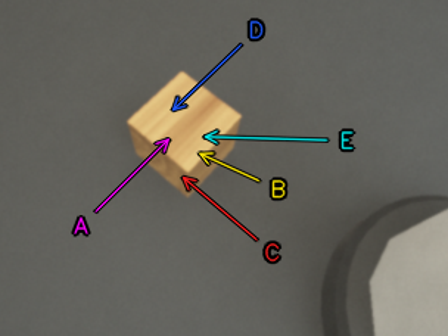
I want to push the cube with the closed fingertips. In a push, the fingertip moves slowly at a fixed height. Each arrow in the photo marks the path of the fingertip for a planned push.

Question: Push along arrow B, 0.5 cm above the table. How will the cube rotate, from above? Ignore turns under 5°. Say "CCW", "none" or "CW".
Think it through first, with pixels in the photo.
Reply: The push goes from (259, 180) to (200, 153).
In the photo, it goes mostly left.
The center of mass is at (184, 135). Projected to the push's height, it's at (185, 146).
The push's line passes through the center of mass.
Pushing left, through the center of mass, slides it with almost no turn.
Answer: none
